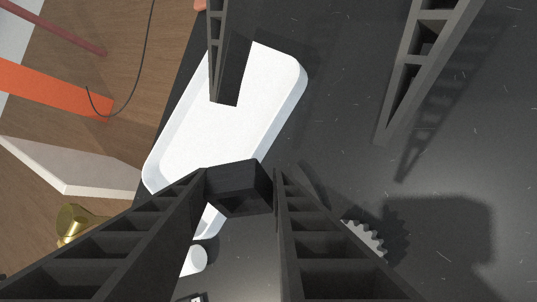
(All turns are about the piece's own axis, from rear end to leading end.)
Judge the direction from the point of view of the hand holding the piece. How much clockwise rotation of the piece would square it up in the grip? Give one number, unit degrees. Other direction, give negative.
21
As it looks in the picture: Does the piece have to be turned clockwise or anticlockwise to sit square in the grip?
Clockwise
